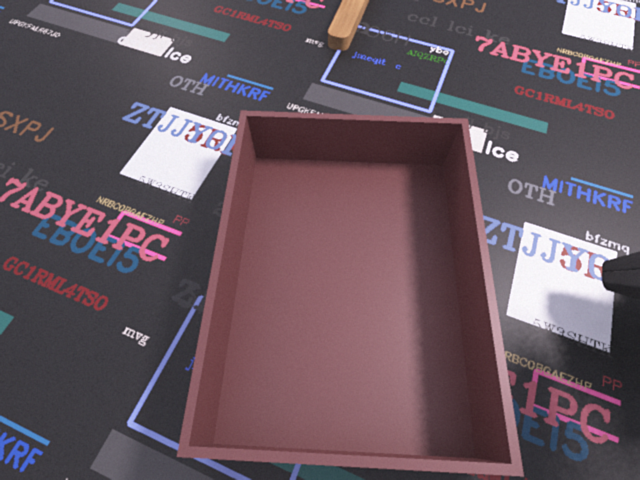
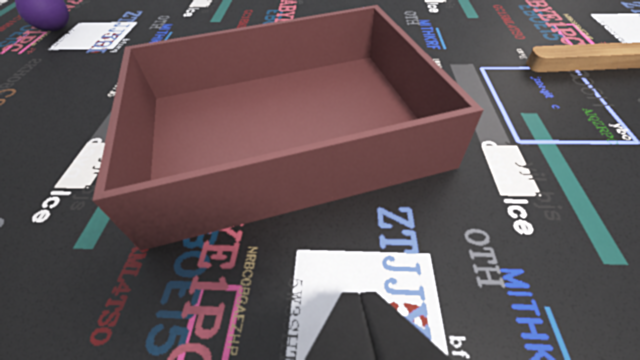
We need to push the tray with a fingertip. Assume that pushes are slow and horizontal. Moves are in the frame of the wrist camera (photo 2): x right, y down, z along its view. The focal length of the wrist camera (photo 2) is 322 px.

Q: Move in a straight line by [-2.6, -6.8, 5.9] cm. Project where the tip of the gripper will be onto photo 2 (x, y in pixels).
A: [298, 138]

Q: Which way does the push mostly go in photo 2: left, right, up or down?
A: up

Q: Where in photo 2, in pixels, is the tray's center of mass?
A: [283, 113]

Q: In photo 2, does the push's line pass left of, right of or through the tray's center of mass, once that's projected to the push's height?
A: Through it

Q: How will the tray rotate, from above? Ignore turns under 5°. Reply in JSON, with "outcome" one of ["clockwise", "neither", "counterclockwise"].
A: {"outcome": "neither"}

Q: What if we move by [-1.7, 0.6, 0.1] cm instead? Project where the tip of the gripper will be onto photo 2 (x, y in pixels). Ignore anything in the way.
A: [313, 316]

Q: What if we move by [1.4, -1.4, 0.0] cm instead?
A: [397, 263]

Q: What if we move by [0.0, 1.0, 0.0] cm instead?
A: [359, 327]

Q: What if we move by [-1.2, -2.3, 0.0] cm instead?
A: [325, 239]

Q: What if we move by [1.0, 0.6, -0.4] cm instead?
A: [387, 321]

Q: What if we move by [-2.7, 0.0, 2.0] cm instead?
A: [290, 284]
